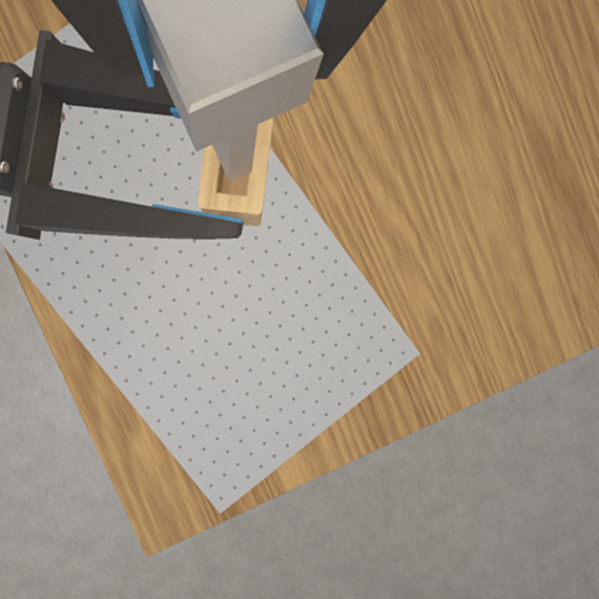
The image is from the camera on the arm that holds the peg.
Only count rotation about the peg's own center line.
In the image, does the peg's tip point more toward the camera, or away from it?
away

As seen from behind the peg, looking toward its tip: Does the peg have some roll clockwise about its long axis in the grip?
no

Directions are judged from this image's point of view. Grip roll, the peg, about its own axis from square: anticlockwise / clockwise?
anticlockwise
